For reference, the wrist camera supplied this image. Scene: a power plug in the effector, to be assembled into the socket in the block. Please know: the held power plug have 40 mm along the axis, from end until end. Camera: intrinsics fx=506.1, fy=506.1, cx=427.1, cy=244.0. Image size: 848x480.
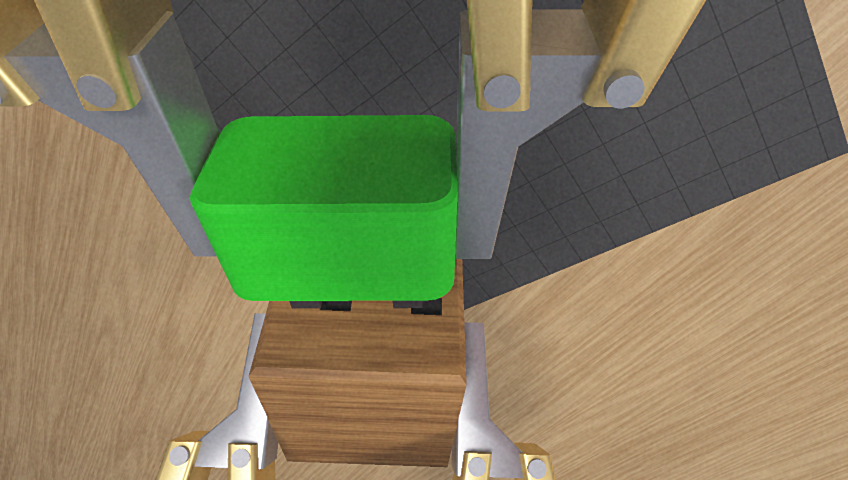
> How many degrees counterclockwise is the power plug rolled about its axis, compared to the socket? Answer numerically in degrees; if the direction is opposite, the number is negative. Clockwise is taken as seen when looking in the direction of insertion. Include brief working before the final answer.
Across its leading end, its midline runs from (294, 302) to (422, 302)
Matched to the socket, that would run from (294, 301) to (422, 302)
So it's rolled about 1° counterclockwise
So: 1
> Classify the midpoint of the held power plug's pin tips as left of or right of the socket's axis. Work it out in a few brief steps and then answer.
Leading end at (358, 302), socket at (381, 303)
Gap along the axis ≈ 10.2 mm
Pushed straight in, it lands at (360, 327)
Its miss has a component of 22.5 px left
Scale that way ≈ 4.21 px/mm
Offset = 22.5 / 4.21 = 5.3 mm
So: Left
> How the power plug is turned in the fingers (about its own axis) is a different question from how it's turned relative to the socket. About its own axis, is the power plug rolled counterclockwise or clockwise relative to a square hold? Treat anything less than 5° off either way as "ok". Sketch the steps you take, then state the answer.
Across its leading end, its midline runs from (294, 302) to (422, 302)
Square in the fingers, that would run from (294, 301) to (422, 303)
So it's rolled about 1° counterclockwise
So: ok
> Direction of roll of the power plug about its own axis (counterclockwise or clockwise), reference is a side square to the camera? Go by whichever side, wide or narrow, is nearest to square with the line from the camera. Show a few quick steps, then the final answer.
Across its leading end, its midline runs from (294, 302) to (422, 302)
Square to the camera, that would run from (293, 315) to (420, 289)
So it's rolled about 14° clockwise
So: Clockwise
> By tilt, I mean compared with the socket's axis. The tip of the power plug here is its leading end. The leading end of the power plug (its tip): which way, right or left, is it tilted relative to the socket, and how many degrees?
Right, 4°
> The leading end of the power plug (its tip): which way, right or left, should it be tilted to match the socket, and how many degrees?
Left, 4°
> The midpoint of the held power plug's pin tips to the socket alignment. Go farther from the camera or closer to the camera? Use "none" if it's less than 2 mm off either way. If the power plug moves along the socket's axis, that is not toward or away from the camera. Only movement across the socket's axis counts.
Farther
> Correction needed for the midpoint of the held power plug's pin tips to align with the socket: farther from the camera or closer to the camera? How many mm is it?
6.3 mm farther
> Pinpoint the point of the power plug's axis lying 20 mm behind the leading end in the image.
(346, 239)
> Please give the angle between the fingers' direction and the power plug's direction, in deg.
0
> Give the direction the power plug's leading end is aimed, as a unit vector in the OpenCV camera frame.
[0.01, 0.68, 0.74]
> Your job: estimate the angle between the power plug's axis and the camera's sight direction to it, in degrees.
37
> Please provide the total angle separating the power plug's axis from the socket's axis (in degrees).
4
